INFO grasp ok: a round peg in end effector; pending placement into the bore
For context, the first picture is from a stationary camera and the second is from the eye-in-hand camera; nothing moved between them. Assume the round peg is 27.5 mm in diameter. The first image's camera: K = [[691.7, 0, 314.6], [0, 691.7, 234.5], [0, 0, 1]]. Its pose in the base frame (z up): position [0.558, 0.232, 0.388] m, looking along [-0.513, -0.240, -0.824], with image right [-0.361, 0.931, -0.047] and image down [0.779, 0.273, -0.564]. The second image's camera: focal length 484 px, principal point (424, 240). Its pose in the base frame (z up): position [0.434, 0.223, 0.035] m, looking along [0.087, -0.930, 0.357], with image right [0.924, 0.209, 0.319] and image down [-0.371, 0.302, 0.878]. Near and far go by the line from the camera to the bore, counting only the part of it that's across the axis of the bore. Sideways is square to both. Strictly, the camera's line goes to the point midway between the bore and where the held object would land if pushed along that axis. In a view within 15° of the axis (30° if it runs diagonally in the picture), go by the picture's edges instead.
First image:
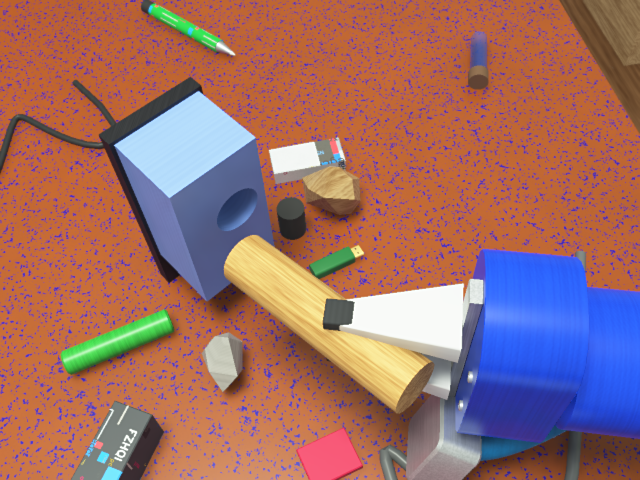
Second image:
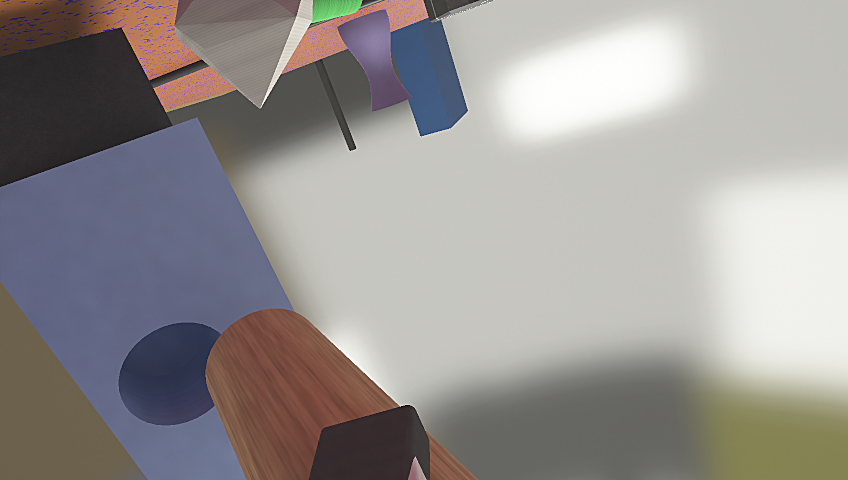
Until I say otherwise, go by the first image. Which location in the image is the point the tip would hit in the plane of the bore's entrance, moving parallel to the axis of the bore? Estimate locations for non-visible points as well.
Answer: (213, 229)
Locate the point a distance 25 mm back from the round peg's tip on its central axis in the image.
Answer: (278, 284)
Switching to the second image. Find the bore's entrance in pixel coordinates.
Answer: (180, 373)
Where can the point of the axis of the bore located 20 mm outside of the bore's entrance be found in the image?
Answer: (196, 402)
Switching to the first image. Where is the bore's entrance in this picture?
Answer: (237, 209)
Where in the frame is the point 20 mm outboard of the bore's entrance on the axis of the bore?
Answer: (261, 231)
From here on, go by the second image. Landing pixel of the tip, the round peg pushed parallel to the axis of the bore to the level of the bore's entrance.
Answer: (237, 334)
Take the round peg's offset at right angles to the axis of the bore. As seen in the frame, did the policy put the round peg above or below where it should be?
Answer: Above
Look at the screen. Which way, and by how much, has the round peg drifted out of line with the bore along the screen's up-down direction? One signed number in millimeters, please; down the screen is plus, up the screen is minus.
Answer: -7.7 mm
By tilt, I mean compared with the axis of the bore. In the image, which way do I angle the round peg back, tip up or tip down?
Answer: Tip down
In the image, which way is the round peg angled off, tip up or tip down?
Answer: Tip up
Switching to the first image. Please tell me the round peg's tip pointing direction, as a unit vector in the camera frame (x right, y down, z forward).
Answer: [-0.73, -0.50, 0.46]
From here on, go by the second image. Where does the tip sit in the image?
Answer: (267, 363)
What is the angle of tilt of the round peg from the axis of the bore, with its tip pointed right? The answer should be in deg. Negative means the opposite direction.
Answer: +3
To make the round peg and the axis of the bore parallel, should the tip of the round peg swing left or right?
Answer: left
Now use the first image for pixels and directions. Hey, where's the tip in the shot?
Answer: (243, 258)
